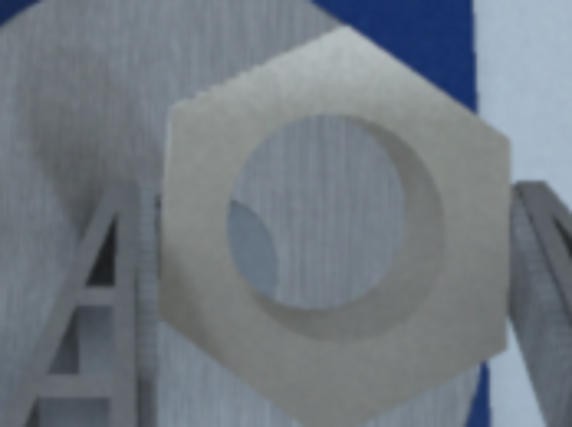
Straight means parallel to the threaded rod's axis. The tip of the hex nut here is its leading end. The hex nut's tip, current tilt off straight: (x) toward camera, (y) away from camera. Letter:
y
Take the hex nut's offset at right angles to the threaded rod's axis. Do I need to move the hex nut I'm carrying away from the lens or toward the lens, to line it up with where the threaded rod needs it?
I need to move it away from the lens.
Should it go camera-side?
No.
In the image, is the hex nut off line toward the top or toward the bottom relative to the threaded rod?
Toward the top
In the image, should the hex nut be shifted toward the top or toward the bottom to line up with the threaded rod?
Toward the bottom
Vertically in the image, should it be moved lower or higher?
Lower
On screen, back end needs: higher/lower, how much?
Higher, 6°
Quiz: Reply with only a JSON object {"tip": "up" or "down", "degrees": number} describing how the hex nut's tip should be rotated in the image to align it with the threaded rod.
{"tip": "down", "degrees": 6}
